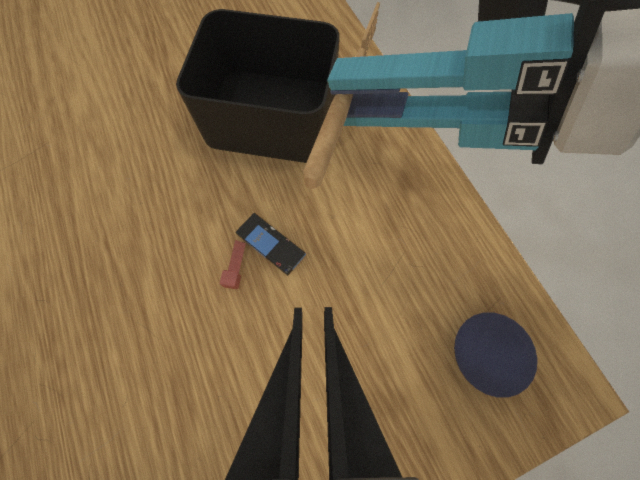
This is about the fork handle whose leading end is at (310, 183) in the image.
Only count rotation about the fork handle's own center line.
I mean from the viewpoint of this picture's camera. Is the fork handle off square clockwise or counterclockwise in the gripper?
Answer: Clockwise
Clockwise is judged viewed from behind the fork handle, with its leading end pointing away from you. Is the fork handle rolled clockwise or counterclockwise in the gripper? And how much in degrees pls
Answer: Counterclockwise, 18 degrees
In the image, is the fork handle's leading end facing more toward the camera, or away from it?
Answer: Toward
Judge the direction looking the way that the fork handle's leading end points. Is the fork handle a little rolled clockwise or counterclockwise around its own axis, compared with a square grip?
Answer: Counterclockwise
